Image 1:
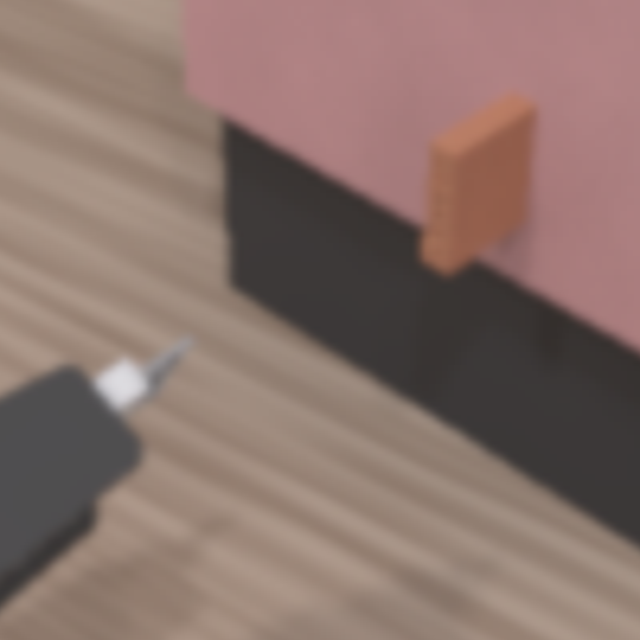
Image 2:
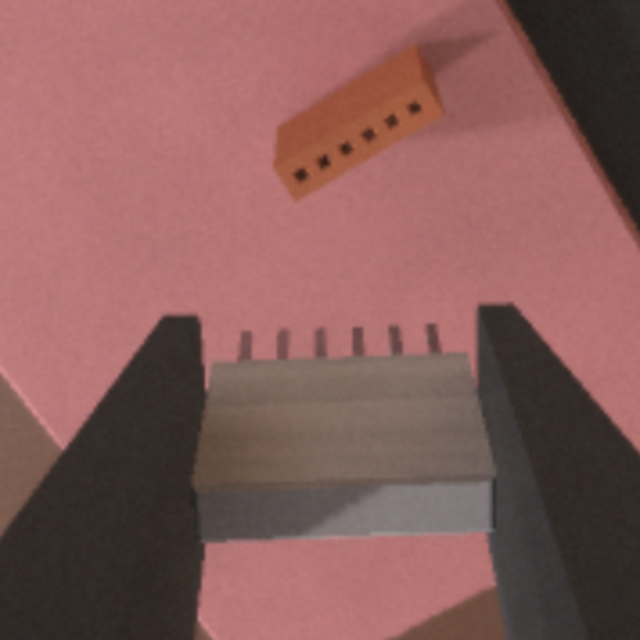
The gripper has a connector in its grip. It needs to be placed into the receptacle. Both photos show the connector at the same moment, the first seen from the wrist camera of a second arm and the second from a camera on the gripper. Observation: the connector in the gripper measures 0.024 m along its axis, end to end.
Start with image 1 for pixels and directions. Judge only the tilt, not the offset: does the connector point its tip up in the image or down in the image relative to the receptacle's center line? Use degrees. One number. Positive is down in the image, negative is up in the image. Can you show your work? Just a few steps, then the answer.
Tip at (174, 366)
10 mm back along its center line: (102, 415)
If it were straight, that would be at (100, 413)
The difference has a component of 3.2 px down in the image
At about 9.93 px/mm, that's 3.2 / 9.93 = 0.3 mm
Its back end leans asin(0.3 / 10) = 2° that way, so its tip points up in the image
Answer: -2
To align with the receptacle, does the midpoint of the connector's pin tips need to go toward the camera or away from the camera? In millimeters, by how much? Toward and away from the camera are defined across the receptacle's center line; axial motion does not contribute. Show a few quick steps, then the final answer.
Image 1: tip at (174, 366), receptacle at (438, 209)
Image 2: tip at (339, 332), receptacle at (358, 142)
Let g be the gap along the axis, d the offset away from image 1's camera, and s the offset downward in image 1
s ≈ -1.0 mm
In image 1 it looks 31.3 mm out along the axis: 0.79 g + 0.62 d = 31.3
In image 2 it looks -2.2 mm across the axis (right is positive): 0.97 d + 0.24 s = -2.2
Solving: g = 41.2 mm, d = -2.0 mm
Answer: away, 2.0 mm
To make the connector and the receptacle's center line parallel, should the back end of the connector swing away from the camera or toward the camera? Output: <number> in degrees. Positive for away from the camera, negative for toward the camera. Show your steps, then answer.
Tip at (174, 366)
10 mm back along its center line: (102, 415)
If it were straight, that would be at (100, 413)
The difference has a component of 0.0 px away from the camera
At about 4.3 px/mm, that's 0.0 / 4.3 = 0.0 mm
Its back end leans asin(0.0 / 10) = 0° that way
Answer: 0
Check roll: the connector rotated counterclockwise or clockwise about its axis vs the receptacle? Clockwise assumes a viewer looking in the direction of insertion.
clockwise
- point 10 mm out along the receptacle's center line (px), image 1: (378, 247)
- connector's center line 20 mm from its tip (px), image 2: (343, 472)
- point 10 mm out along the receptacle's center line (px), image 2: (360, 176)
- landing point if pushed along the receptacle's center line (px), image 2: (335, 148)
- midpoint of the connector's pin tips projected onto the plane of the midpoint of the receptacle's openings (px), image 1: (443, 195)
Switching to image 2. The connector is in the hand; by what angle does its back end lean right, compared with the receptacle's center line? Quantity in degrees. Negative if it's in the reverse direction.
0
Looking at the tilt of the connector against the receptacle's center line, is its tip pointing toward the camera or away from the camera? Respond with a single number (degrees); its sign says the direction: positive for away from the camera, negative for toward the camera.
2
